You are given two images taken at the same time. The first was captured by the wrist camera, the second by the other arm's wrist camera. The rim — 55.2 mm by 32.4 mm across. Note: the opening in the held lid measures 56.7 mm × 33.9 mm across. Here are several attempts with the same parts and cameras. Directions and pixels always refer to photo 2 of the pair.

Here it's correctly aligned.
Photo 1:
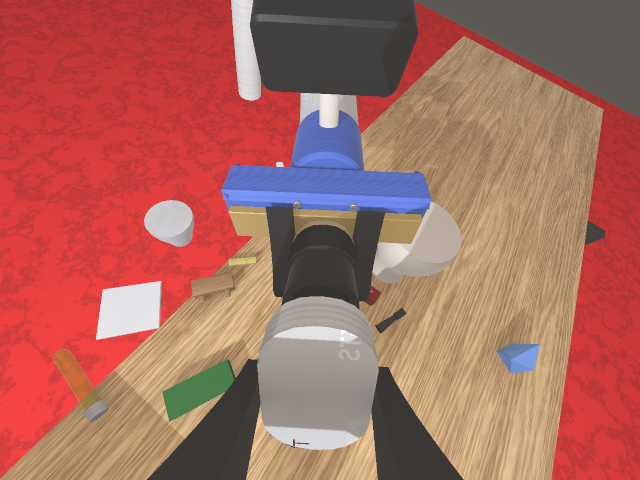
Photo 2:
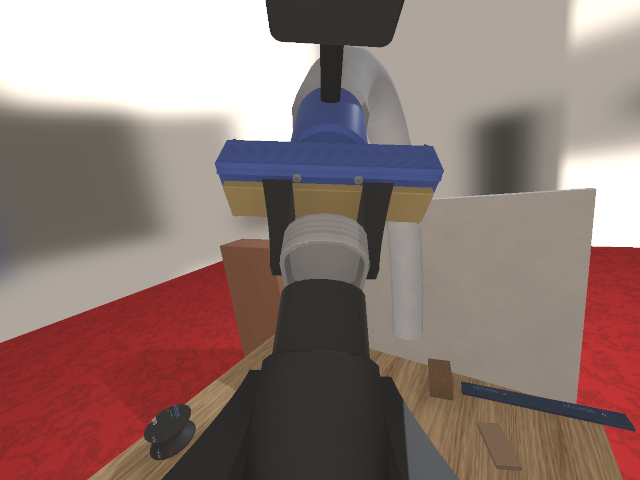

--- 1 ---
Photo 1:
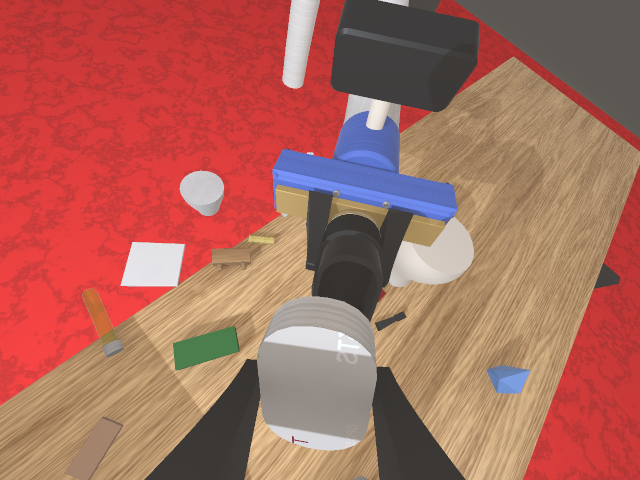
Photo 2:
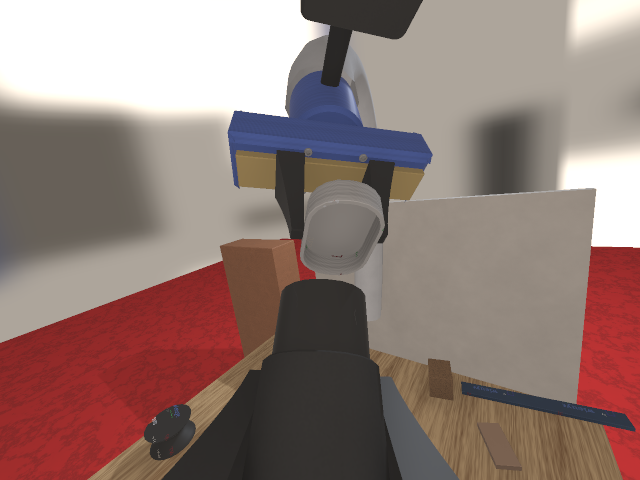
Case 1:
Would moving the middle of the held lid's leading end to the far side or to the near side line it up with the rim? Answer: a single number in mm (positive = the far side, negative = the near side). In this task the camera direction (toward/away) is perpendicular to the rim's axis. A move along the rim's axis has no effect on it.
0
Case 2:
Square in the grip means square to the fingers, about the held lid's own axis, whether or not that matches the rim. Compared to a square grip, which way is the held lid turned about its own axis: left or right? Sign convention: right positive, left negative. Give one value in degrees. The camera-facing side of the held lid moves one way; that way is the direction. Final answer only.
0
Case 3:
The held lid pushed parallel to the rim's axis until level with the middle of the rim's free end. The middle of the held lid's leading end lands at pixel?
[339, 313]
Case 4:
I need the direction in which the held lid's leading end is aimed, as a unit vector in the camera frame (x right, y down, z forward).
[-0.05, 0.77, -0.64]

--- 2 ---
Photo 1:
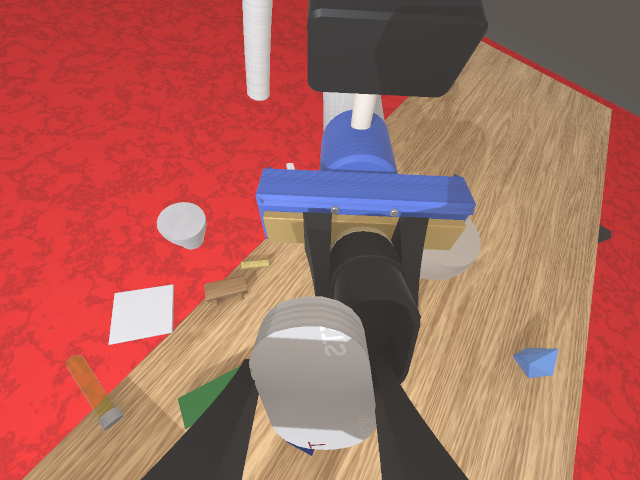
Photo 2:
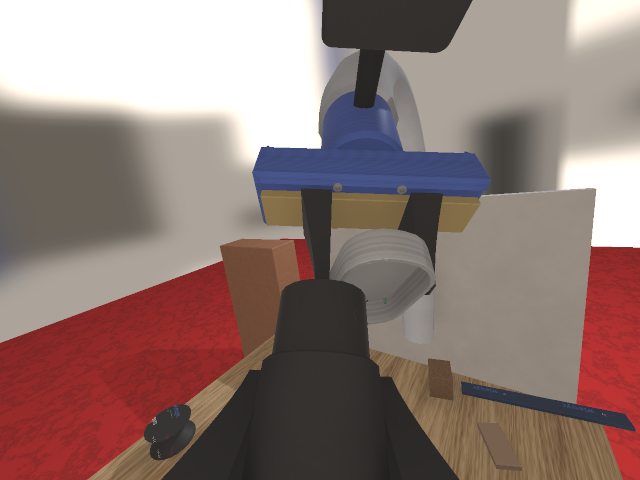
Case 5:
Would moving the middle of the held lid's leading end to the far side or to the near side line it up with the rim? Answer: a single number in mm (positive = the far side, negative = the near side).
-2
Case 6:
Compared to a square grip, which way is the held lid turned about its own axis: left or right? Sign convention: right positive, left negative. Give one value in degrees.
12
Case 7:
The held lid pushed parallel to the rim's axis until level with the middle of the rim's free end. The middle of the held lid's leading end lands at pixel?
[375, 315]
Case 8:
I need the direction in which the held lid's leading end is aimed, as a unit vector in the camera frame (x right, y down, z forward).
[-0.05, 0.77, -0.64]

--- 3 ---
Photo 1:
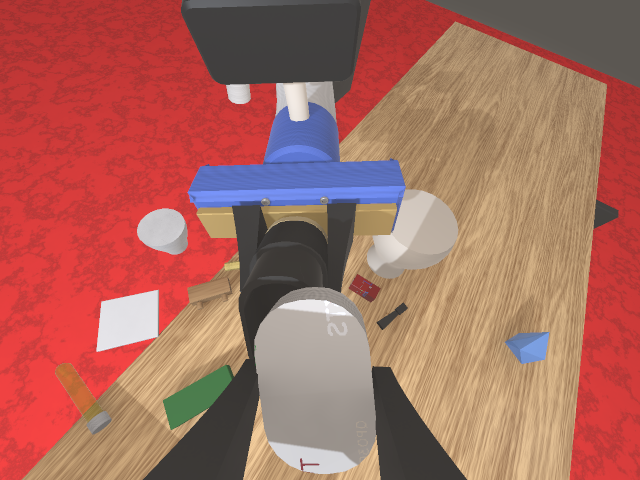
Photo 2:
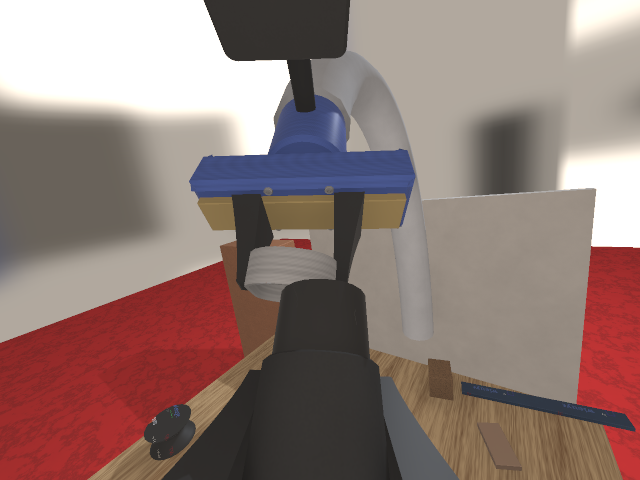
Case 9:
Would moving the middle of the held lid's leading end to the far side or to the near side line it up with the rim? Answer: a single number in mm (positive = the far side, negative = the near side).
-7
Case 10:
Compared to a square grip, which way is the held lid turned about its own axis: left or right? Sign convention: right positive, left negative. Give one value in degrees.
9
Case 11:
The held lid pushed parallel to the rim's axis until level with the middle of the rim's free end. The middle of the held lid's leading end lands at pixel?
[288, 316]
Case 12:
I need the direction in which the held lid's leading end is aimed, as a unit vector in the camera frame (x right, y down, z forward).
[-0.09, 0.93, -0.36]

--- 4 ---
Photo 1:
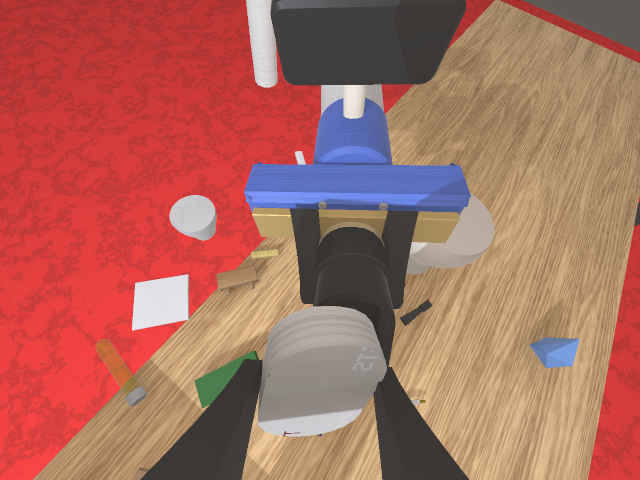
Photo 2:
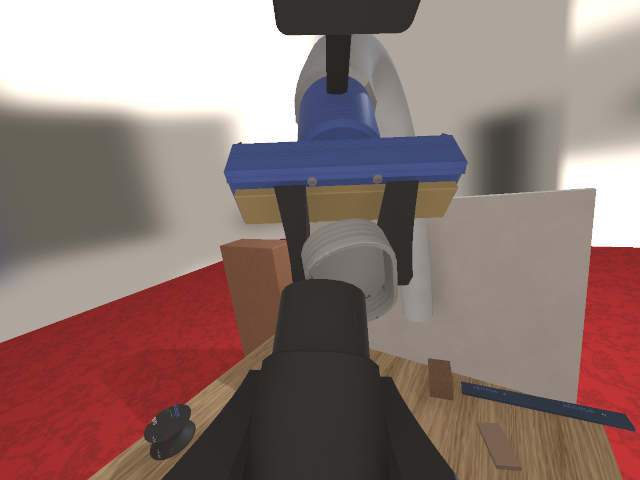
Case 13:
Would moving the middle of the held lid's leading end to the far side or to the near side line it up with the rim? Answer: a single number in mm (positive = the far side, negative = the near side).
1
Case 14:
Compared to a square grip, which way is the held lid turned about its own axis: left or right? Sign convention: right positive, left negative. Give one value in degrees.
-11
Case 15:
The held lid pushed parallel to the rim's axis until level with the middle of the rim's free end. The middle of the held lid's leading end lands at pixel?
[357, 312]
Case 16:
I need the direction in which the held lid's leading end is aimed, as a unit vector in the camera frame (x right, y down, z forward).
[0.17, 0.67, -0.72]
